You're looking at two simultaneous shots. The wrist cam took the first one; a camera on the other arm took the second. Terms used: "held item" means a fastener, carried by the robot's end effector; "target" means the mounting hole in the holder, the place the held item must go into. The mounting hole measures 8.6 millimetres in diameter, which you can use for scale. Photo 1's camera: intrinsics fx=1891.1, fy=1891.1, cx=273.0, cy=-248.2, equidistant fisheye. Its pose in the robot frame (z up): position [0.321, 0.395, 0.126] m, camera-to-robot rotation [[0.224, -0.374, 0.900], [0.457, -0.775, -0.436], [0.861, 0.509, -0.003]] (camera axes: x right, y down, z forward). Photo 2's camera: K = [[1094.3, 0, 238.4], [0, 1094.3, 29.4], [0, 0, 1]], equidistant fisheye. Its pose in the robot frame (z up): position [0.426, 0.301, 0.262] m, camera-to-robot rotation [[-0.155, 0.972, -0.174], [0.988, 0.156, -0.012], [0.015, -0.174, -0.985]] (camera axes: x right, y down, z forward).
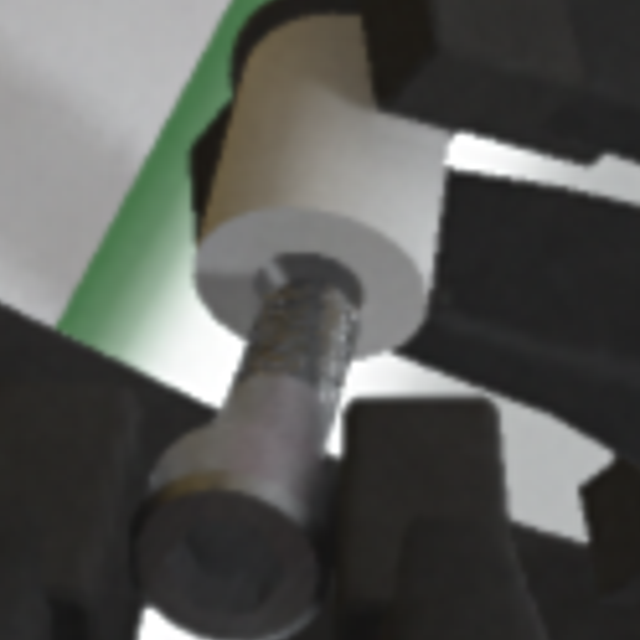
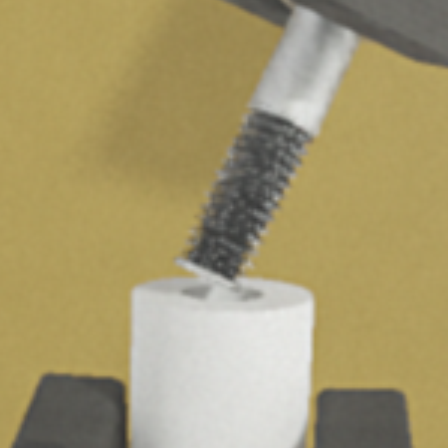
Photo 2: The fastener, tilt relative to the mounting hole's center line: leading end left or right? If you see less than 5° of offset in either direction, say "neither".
Left
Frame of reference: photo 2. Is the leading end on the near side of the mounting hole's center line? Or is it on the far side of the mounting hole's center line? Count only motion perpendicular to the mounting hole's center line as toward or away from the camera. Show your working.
Photo 2: leading end at (206, 277), mounting hole at (222, 293)
Photo 1: leading end at (308, 323), mounting hole at (309, 289)
Let g be the gap along the axis, d the offset away from photo 2's camera, and s the offset to the right in photo 2
s ≈ -1.7 mm
In photo 2 it looks 1.5 mm out along the axis: 0.98 g + 0.2 d = 1.5
In photo 1 it looks 0.5 mm across the axis (right is positive): -0.95 d + 0.32 s = 0.5
Solving: g = 1.8 mm, d = -1.1 mm
Answer: Near side
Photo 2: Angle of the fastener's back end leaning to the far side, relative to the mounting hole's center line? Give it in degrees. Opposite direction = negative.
12
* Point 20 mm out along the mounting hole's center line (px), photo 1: (265, 497)
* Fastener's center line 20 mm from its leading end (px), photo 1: (270, 436)
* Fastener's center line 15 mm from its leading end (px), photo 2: (269, 146)
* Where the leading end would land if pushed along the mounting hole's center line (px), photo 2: (205, 294)
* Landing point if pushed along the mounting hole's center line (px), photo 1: (311, 306)
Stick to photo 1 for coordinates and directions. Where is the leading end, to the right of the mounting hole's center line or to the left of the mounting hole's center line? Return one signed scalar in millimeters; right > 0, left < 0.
0.5
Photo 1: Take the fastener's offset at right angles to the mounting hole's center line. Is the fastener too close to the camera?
No.
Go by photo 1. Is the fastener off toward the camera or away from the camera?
away from the camera
